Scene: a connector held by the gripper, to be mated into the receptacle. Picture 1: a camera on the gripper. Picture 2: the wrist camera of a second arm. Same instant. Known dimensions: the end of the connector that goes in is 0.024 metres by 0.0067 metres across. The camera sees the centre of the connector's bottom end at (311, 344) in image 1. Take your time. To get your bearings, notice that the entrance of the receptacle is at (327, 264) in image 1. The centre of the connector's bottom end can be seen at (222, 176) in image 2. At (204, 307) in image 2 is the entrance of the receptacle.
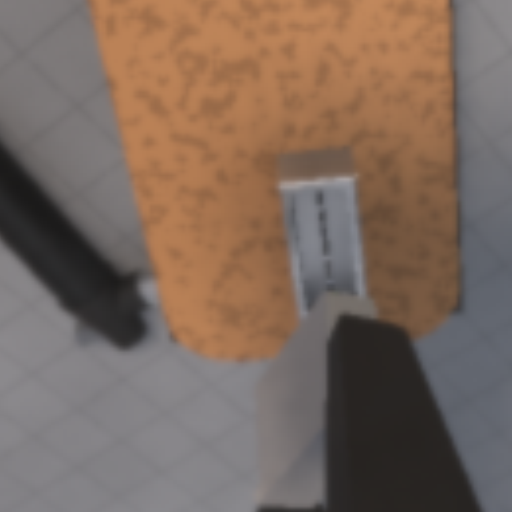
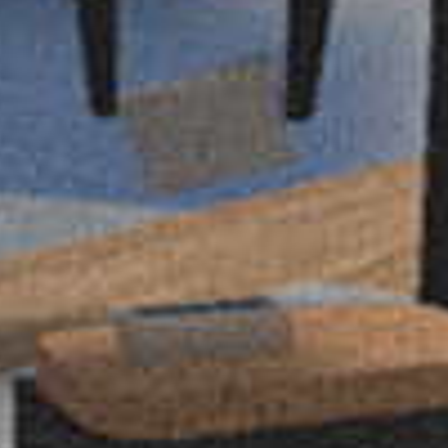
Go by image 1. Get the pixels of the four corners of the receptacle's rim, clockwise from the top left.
(289, 193), (346, 187), (361, 329), (309, 335)

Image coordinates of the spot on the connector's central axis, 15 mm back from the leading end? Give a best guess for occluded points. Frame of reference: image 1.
(320, 454)

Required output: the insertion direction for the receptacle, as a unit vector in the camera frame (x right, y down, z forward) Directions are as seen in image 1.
[-0.06, -0.67, 0.74]

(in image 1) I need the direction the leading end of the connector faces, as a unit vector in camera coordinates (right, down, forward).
[-0.09, -0.87, 0.49]

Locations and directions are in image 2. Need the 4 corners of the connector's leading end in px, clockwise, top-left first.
(152, 190), (294, 151), (295, 161), (149, 202)

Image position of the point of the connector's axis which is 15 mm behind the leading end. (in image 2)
(196, 85)

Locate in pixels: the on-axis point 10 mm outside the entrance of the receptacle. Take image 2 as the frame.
(205, 245)

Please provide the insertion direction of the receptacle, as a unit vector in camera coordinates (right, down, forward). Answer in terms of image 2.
[0.00, 0.96, 0.27]

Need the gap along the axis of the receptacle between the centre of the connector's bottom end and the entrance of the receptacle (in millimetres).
20.5 mm

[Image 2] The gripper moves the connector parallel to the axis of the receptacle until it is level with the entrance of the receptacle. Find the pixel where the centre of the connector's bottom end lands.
(220, 302)

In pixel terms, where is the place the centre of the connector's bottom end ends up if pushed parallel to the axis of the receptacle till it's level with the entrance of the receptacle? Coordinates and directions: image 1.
(305, 243)

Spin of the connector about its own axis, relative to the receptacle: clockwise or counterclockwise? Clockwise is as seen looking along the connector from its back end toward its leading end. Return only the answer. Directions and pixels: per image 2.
Clockwise

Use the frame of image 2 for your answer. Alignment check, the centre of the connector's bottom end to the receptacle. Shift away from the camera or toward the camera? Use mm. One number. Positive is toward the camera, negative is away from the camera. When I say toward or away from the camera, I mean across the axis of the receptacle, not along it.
+4.1

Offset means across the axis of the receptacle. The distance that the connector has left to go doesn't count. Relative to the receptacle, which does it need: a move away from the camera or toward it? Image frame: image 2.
toward

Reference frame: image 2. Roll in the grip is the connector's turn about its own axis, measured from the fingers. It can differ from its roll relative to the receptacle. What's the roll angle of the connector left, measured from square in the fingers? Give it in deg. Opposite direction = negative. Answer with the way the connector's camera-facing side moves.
+2

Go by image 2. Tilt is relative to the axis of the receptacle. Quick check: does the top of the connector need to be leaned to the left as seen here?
No.

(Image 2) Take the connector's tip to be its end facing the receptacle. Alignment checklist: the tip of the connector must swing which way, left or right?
left

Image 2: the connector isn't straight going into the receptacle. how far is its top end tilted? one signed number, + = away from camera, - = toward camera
-8°

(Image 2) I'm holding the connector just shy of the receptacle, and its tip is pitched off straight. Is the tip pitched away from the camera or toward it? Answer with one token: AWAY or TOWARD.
AWAY

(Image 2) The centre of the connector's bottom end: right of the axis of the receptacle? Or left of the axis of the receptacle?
Right

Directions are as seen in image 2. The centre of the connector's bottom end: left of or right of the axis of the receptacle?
Right

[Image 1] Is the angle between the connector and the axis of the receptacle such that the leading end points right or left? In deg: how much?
Left, 1°

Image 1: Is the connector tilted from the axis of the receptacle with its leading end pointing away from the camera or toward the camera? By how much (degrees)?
Toward, 18°

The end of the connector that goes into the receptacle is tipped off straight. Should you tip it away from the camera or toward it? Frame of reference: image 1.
away

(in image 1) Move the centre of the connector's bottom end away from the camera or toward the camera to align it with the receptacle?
Away
